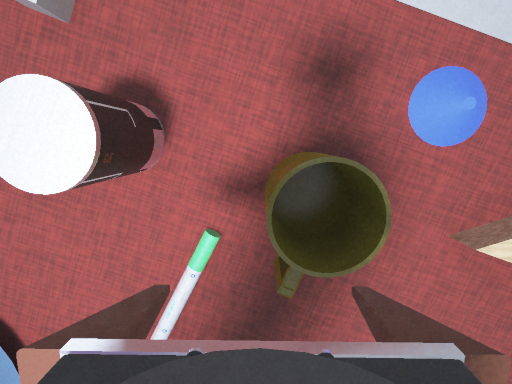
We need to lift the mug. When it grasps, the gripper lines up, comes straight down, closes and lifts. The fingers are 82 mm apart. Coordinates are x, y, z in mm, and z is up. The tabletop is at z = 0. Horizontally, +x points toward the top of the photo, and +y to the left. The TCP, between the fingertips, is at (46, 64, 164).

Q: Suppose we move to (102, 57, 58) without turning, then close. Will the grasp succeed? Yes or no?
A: No

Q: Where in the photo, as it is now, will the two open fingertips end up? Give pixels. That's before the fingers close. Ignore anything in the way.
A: (217, 153) and (323, 154)

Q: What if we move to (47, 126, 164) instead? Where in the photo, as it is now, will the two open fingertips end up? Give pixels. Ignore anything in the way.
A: (33, 285) and (212, 287)

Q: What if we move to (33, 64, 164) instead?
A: (171, 315) and (350, 317)

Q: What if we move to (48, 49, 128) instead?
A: (215, 255) and (359, 256)
